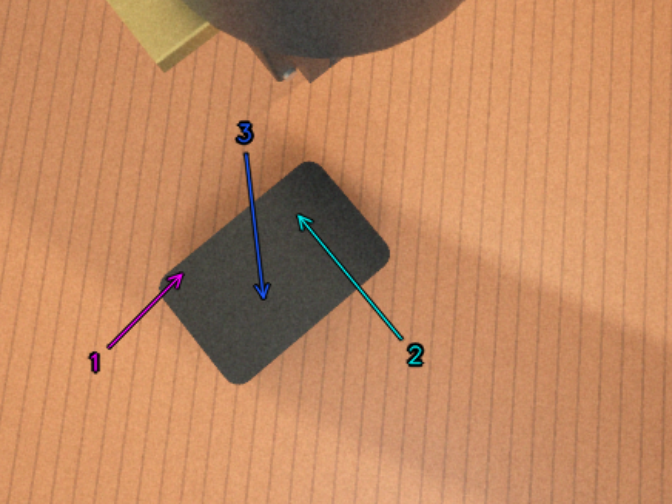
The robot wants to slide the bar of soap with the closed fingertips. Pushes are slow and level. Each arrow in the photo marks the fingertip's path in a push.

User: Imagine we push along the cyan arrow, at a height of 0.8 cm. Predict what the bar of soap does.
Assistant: It slides, and turns counterclockwise by about 40° (seen from above).
